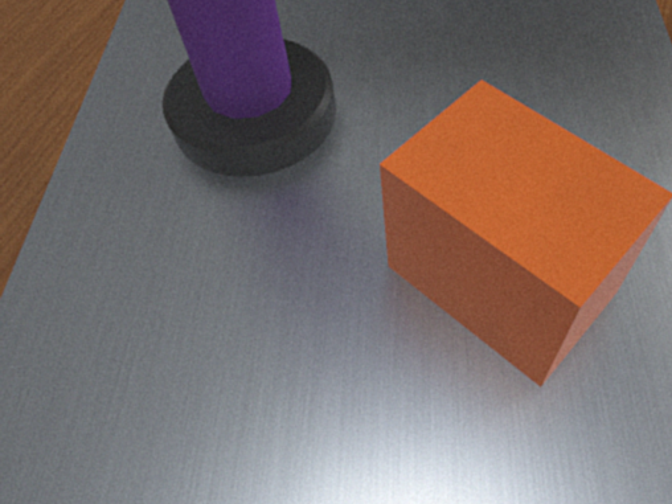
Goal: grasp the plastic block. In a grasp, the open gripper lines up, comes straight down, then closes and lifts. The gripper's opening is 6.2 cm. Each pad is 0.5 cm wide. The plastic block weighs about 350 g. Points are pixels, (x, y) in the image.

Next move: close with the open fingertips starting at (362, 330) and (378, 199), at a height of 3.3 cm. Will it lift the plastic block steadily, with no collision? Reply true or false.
false
